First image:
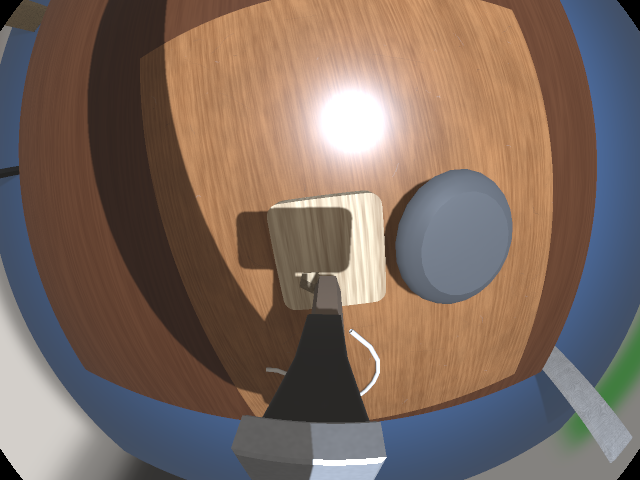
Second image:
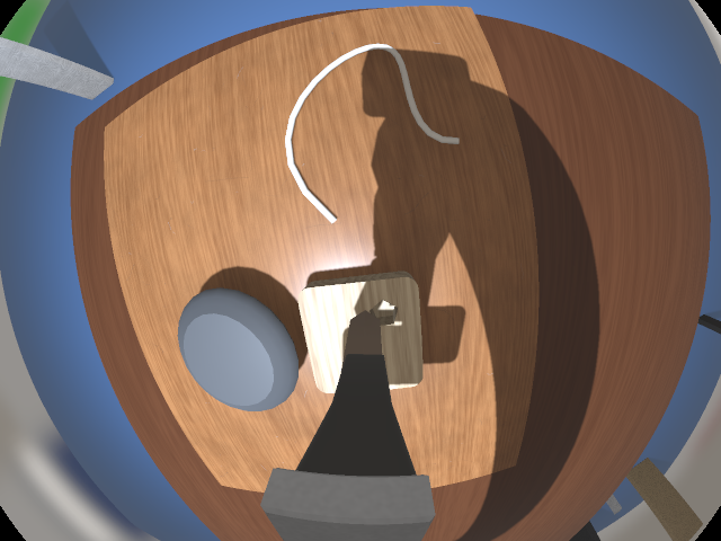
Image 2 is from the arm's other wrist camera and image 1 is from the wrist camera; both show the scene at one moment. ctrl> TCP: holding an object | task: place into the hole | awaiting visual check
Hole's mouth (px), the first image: x=311, y=282
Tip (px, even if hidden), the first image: x=327, y=285
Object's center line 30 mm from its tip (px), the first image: x=327, y=308
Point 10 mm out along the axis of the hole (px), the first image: x=310, y=289
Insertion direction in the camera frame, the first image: [0.03, -0.29, 0.96]
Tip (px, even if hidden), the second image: x=365, y=323
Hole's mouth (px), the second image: x=384, y=314
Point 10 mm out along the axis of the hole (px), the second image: x=384, y=319
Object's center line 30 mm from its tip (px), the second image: x=363, y=348
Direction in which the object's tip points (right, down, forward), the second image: [0.04, -0.24, 0.97]
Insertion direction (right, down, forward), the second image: [0.05, -0.19, 0.98]
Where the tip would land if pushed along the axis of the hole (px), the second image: x=365, y=317
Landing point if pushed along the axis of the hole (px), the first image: x=327, y=279
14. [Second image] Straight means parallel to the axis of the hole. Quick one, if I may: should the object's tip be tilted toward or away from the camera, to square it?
Away
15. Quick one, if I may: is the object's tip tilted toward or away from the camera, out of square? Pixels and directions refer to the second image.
Toward
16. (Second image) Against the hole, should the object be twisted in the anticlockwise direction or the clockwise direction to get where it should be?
anticlockwise
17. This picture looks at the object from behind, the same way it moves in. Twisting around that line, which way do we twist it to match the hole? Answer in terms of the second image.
Counterclockwise.
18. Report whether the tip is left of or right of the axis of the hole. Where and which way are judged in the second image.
Left
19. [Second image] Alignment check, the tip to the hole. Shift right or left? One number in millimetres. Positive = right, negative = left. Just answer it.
12
